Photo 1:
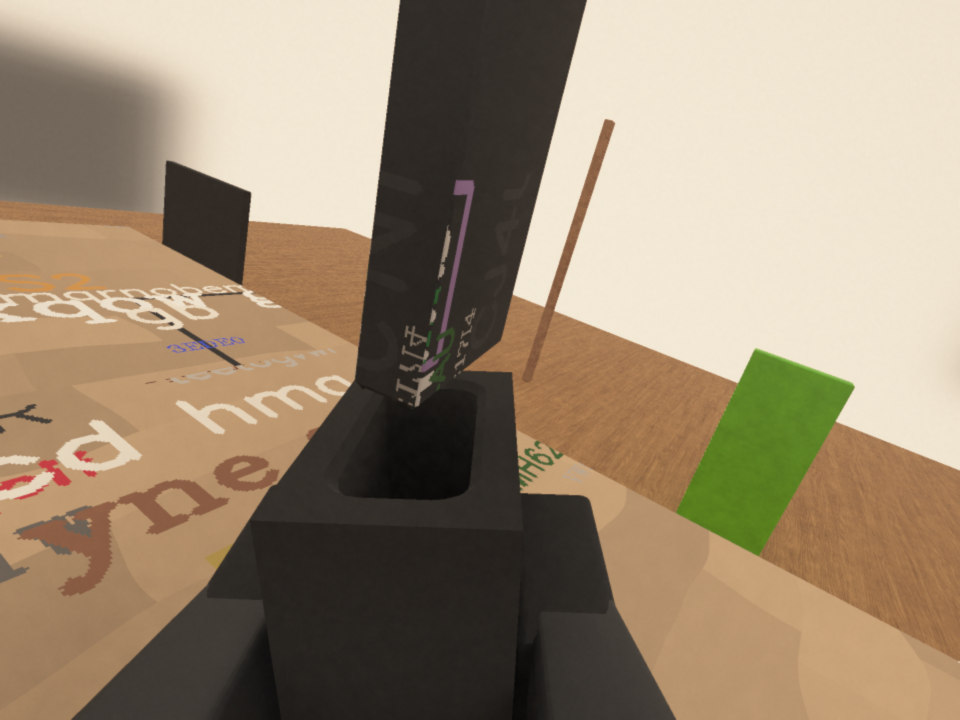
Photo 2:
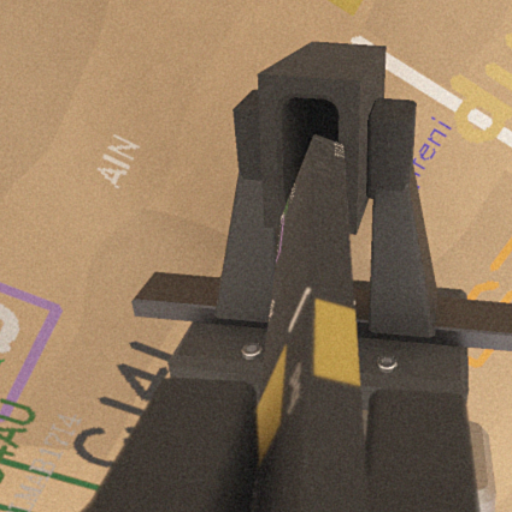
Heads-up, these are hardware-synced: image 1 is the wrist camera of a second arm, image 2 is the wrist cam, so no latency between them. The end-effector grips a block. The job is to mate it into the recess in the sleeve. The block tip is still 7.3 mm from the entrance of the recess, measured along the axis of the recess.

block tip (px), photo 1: (437, 363)
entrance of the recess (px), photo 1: (419, 424)
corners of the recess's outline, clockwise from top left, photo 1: (388, 379), (479, 382), (468, 494), (326, 489)
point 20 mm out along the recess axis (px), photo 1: (415, 221)
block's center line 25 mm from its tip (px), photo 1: (497, 60)
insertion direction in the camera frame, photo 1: [-0.02, 0.94, 0.33]
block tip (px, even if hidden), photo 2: (311, 179)
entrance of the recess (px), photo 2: (309, 158)
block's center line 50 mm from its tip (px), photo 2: (304, 366)
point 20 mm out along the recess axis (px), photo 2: (283, 194)
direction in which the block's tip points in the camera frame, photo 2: [-0.10, -0.50, 0.86]
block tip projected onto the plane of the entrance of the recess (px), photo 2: (319, 167)
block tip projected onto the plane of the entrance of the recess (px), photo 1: (437, 433)
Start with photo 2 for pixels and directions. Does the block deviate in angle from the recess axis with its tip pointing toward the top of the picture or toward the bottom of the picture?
up
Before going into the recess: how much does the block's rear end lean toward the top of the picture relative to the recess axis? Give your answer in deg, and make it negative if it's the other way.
-6
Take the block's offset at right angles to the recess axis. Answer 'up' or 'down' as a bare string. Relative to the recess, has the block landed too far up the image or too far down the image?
down
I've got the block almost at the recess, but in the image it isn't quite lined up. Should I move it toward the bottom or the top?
top
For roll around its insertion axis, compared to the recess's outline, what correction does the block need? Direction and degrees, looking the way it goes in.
Counterclockwise 21°
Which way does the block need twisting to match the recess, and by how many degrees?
Counterclockwise, 21°
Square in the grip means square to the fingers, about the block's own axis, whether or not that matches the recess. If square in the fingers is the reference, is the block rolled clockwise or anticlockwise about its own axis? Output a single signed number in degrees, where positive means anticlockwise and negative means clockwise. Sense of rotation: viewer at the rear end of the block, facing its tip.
-21
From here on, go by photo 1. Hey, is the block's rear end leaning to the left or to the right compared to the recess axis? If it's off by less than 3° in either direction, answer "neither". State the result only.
right
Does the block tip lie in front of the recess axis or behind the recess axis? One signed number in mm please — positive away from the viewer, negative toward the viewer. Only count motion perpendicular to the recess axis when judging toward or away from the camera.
-2.1
